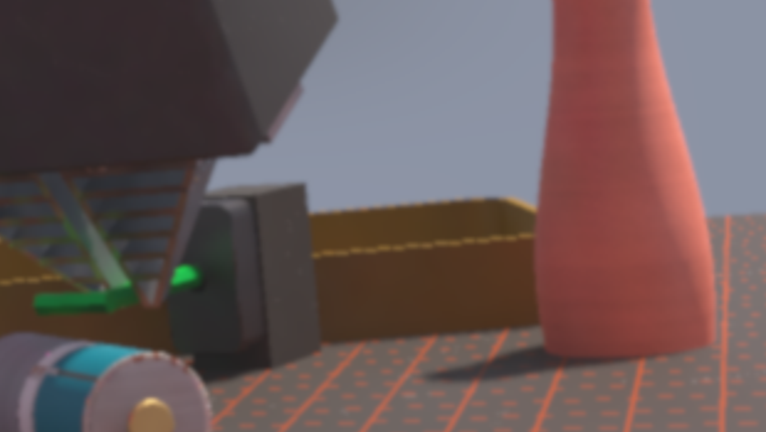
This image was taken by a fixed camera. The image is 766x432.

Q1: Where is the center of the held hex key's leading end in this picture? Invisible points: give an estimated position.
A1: (194, 275)
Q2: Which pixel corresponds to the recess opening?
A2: (197, 282)
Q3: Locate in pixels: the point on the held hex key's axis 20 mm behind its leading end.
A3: (152, 287)
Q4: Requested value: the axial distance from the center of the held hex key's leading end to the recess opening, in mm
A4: 3.0
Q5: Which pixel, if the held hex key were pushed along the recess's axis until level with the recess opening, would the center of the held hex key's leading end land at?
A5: (200, 273)
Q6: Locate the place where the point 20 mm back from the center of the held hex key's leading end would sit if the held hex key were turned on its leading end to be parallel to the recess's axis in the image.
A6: (152, 287)
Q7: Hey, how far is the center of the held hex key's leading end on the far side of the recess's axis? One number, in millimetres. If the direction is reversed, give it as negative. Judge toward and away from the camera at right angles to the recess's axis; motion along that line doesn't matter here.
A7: -1.5
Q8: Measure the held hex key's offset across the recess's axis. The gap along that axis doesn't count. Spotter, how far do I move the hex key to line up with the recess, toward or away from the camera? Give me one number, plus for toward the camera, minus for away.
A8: -1.5 mm
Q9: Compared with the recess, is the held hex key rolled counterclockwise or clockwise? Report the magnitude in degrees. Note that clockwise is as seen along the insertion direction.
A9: Hard to tell from this view: somewhere between 3 deg clockwise and 26 deg counterclockwise. I'd look again from closer, or from another side.
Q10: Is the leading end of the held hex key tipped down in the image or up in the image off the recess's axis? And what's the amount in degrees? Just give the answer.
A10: 0 deg
